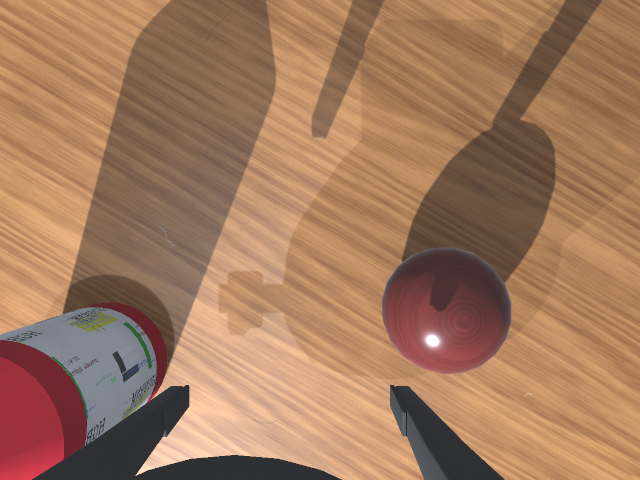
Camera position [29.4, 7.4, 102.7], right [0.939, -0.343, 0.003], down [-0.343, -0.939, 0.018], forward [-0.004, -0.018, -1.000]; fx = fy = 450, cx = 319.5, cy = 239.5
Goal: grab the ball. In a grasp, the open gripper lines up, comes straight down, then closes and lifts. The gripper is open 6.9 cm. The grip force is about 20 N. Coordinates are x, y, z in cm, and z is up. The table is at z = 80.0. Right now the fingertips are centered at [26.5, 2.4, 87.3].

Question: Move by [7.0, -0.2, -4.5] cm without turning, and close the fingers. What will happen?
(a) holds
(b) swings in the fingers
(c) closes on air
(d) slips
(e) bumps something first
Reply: a
